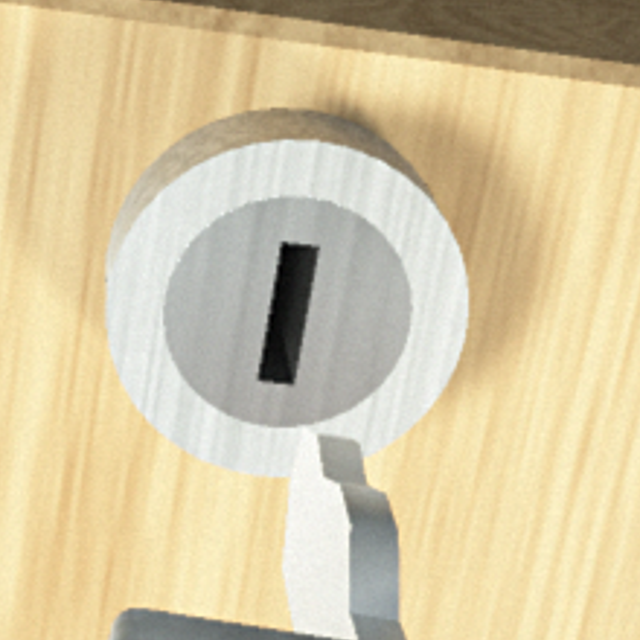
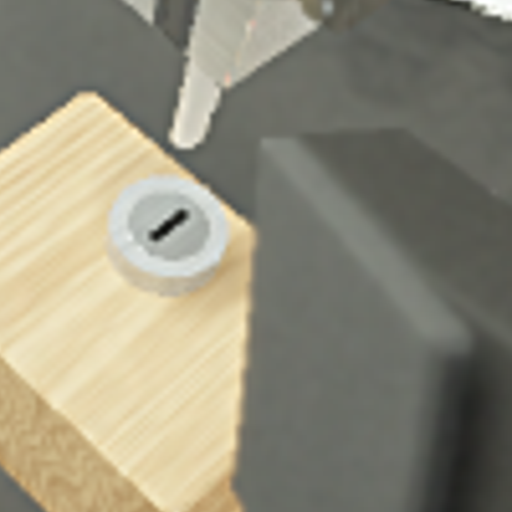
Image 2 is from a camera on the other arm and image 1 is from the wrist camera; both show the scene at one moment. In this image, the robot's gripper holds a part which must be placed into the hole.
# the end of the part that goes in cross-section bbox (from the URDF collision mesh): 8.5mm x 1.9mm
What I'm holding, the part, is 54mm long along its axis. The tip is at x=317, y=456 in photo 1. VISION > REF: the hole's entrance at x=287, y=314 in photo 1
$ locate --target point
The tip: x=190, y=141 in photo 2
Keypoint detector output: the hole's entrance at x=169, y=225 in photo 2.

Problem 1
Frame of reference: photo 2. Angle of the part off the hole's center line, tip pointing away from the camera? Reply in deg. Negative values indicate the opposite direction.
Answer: 0
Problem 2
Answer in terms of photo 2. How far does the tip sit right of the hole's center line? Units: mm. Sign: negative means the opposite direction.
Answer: 0.1
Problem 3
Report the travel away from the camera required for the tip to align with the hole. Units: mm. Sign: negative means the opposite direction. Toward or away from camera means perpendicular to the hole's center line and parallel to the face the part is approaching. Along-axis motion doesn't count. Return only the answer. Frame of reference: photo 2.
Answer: -2.3
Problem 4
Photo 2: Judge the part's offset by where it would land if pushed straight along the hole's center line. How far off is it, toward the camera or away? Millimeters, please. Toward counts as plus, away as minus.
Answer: -2.3 mm
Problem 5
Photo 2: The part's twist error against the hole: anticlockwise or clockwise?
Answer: The twist error is clockwise.
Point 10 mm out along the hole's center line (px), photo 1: x=306, y=387
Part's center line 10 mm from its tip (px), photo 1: x=346, y=572
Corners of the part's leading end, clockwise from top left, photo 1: x=303, y=428, x=344, y=435, x=331, y=484, x=290, y=477
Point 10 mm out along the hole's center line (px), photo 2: x=177, y=193
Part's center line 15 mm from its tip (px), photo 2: x=204, y=85
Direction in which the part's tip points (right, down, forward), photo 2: [0.00, 0.58, 0.81]
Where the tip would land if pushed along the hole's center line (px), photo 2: x=172, y=215
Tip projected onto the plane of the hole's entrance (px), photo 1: x=273, y=280
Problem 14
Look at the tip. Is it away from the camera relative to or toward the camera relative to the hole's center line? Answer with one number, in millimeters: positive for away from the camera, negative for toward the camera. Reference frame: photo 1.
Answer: -2.3
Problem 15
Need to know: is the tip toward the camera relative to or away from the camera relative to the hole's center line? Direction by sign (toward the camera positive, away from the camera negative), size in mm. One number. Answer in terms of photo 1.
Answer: 2.3
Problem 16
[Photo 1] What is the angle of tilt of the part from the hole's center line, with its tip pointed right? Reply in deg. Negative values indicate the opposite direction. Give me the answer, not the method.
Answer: 0
